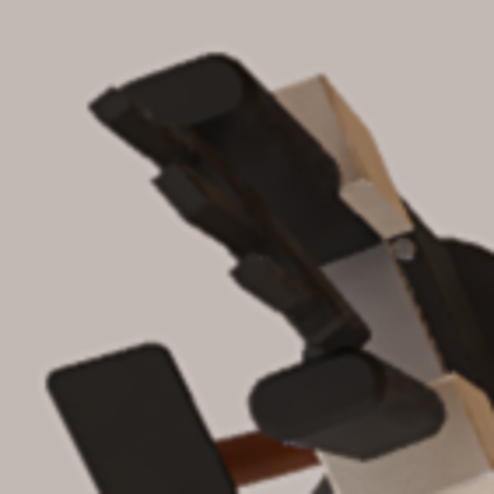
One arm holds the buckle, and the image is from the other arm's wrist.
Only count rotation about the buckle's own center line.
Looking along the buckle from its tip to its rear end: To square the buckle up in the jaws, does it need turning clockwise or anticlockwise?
Clockwise
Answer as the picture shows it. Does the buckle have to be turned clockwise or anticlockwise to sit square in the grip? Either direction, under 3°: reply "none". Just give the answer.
Clockwise
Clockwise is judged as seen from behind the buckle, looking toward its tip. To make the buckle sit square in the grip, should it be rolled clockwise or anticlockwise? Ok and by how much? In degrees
17° anticlockwise
